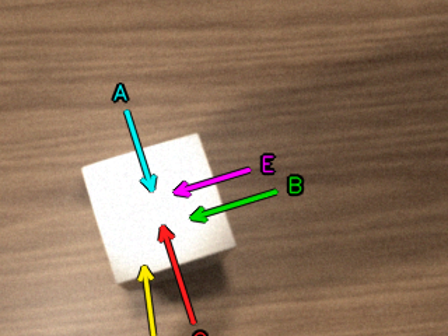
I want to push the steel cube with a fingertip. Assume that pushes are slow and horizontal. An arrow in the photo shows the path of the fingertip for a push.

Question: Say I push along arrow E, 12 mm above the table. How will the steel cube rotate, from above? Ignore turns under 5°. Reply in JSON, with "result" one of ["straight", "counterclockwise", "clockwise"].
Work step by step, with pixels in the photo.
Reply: The push goes from (248, 170) to (175, 192).
In the photo, it goes mostly left.
The center of mass is at (159, 220). Projected to the push's height, it's at (160, 225).
The push's line passes above the center of mass.
Pushing left, above the center of mass, turns it counterclockwise.
Answer: {"result": "counterclockwise"}
